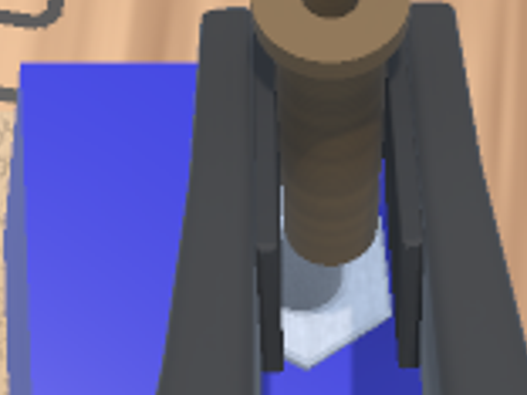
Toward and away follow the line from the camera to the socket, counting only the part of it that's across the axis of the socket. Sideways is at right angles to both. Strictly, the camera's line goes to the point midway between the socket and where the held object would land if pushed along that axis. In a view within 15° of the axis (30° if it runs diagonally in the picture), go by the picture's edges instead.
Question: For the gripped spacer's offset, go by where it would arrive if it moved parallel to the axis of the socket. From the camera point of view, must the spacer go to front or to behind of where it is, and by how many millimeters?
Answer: To behind, 0.8 mm

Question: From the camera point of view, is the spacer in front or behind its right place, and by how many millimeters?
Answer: In front, 0.8 mm

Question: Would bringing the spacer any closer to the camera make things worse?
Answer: Yes

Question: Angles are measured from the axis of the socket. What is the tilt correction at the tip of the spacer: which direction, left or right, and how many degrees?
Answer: Left, 12°
